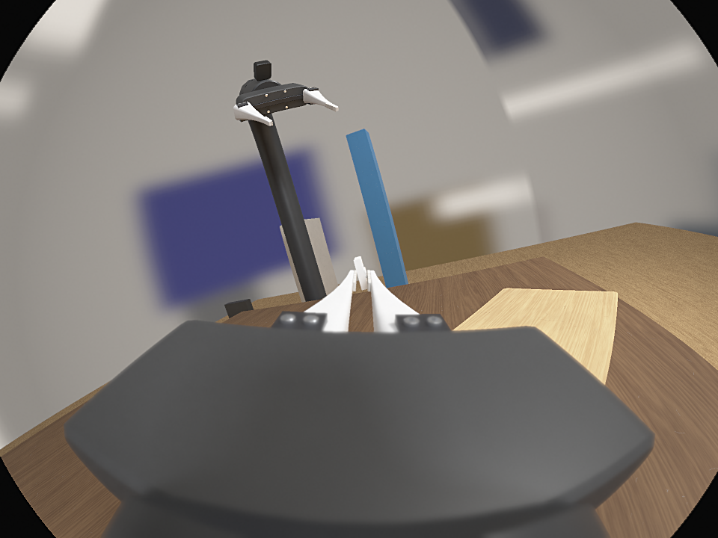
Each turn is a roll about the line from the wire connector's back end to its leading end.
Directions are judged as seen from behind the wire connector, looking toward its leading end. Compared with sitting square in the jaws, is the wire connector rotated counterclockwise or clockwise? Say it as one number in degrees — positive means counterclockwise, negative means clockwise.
16
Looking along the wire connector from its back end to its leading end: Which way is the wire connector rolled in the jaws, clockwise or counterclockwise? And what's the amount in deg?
16° counterclockwise
